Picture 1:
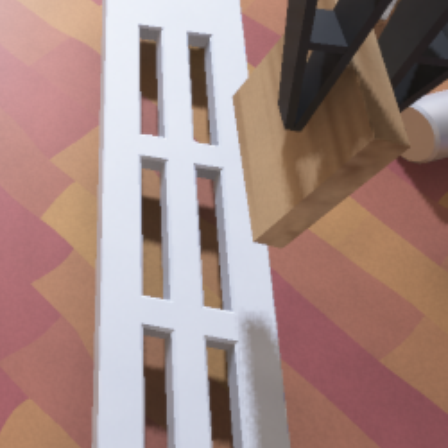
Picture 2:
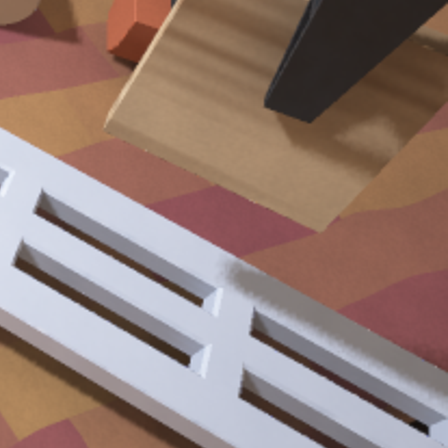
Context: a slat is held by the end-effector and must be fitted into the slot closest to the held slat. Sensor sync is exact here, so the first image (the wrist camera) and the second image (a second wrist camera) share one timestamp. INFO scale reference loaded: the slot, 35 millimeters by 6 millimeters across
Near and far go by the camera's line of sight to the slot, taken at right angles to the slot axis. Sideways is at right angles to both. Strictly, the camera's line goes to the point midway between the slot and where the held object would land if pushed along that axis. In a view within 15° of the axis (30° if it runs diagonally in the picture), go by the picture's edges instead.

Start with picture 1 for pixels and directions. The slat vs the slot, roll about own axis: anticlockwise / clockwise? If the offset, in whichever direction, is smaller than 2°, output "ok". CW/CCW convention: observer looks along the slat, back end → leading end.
ok

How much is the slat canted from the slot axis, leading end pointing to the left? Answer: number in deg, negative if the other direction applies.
+2

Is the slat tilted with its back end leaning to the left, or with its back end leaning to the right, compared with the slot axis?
right

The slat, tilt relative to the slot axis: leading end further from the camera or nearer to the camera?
nearer

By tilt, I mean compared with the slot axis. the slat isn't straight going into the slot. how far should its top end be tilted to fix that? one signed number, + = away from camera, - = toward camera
-7°

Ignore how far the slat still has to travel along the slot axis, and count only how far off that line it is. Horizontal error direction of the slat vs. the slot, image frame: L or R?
L
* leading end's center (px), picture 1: [254, 167]
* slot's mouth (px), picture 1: [213, 234]
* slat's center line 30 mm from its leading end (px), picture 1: [346, 75]
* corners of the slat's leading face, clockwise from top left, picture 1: [231, 97], [257, 102], [281, 249], [252, 242]
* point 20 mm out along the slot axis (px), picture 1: [249, 195]
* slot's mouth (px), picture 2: [127, 249]
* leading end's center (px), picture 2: [209, 170]
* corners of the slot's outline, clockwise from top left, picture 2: [45, 190], [219, 287], [214, 312], [36, 212]
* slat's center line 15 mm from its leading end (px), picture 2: [259, 105]
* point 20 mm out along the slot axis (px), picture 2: [183, 193]
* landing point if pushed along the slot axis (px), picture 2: [119, 258]
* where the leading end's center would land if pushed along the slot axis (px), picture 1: [200, 228]
